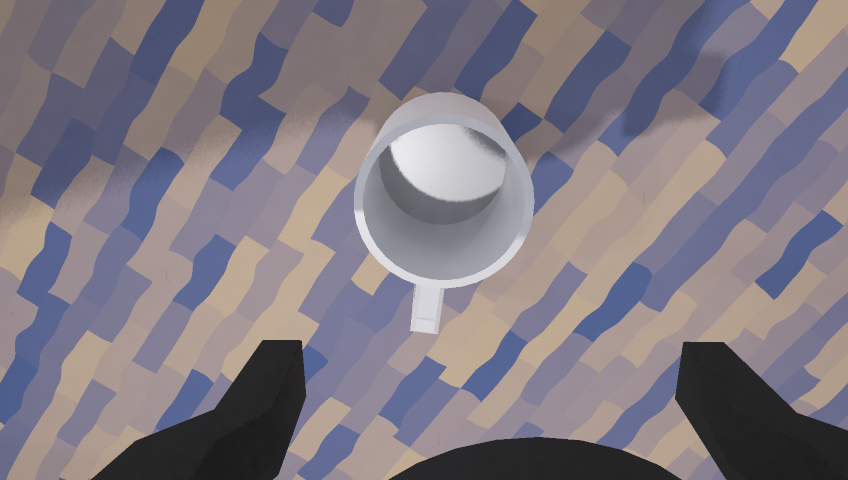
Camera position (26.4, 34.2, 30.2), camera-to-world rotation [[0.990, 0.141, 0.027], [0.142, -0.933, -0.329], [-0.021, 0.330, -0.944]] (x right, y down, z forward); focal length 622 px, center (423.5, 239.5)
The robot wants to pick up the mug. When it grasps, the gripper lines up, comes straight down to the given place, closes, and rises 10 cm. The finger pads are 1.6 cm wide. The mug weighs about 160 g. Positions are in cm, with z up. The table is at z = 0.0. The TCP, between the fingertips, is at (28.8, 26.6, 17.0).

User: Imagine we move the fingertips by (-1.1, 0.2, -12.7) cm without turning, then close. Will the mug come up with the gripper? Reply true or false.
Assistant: true
